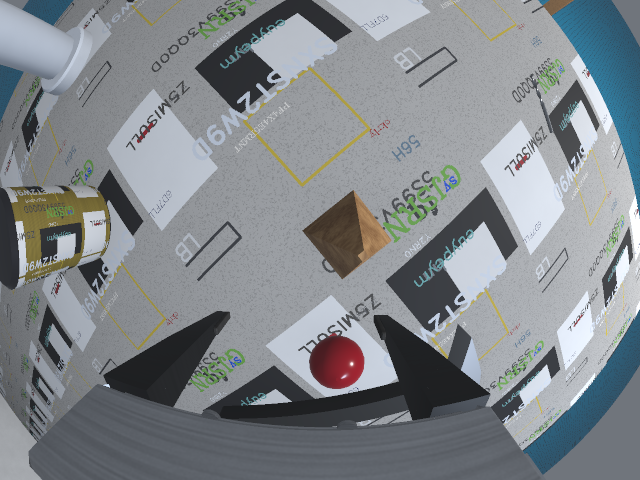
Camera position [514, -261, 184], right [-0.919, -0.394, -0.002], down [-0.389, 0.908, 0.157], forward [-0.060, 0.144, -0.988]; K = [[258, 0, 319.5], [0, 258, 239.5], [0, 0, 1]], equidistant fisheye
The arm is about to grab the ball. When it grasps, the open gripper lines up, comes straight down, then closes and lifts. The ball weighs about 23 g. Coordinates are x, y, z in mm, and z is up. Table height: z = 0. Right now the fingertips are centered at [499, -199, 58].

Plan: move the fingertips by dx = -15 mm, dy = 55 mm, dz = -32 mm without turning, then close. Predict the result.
A finger hits the ball on the way in.

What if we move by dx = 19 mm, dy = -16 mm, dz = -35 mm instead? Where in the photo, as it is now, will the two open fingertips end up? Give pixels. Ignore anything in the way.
[228, 260] and [347, 263]

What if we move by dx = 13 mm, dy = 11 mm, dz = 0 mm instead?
[205, 320] and [343, 327]
